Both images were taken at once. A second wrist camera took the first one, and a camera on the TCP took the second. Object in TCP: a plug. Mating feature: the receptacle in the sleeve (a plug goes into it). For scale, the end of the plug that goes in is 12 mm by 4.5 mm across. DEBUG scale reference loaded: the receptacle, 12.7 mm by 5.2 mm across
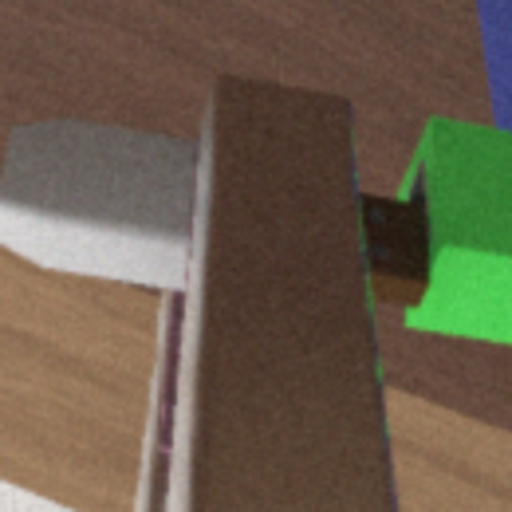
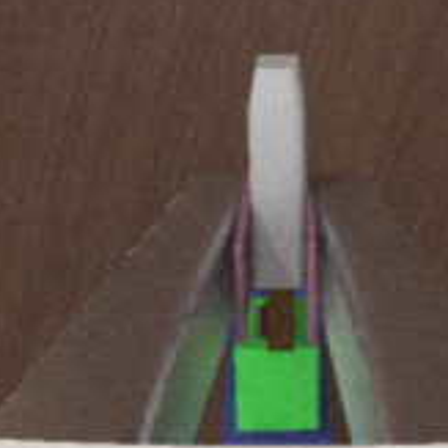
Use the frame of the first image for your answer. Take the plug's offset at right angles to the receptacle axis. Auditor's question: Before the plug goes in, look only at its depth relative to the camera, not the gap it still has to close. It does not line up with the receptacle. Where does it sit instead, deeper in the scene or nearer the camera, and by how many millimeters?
Nearer the camera, 5 mm

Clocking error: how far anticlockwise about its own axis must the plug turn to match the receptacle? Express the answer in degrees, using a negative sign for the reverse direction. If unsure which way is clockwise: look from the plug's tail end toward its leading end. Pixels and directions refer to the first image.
1

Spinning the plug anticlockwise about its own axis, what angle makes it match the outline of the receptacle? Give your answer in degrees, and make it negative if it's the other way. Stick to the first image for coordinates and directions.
1
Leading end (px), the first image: (422,256)
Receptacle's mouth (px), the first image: (418,218)
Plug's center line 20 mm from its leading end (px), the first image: (246,224)
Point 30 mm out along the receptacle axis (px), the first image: (159,171)
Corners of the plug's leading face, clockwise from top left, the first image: (426,203), (432,284), (419,310), (414,229)
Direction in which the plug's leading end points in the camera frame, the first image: [0.97, 0.17, 0.19]
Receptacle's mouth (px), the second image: (275,321)
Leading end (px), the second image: (280,337)
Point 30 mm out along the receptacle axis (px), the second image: (273,155)
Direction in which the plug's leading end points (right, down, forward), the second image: [0.01, 0.97, 0.25]
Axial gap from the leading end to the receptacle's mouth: 0.000 m
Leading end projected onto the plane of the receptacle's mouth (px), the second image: (280,337)
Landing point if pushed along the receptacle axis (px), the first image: (424,256)

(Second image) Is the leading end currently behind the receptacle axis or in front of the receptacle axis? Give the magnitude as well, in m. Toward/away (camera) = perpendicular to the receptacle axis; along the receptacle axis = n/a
0.007 m in front

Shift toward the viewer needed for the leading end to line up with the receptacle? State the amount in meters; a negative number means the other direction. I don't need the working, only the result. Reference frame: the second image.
-0.007
